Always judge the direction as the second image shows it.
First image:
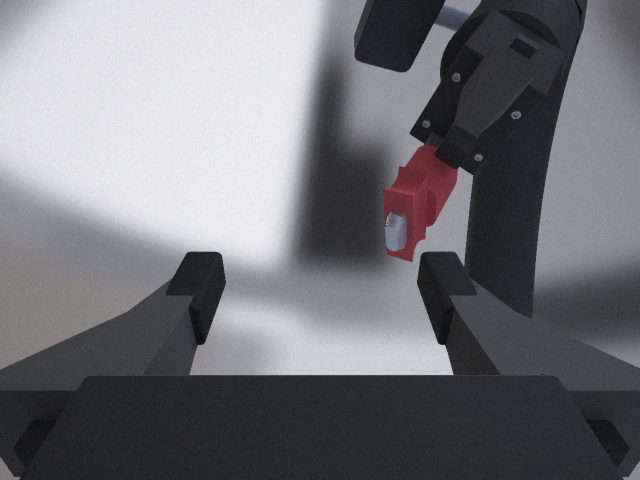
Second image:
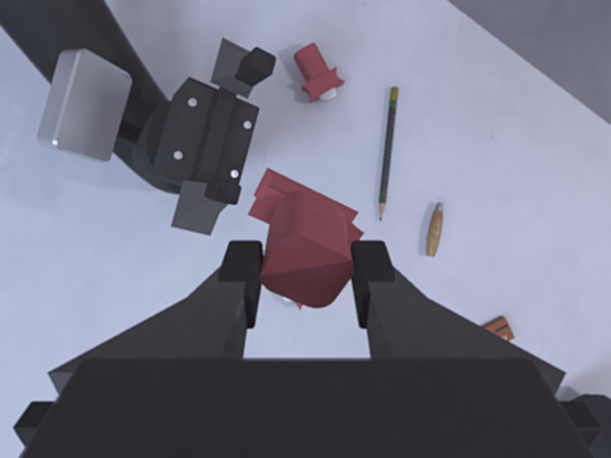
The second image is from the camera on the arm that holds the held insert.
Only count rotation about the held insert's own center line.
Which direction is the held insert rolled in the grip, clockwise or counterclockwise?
clockwise
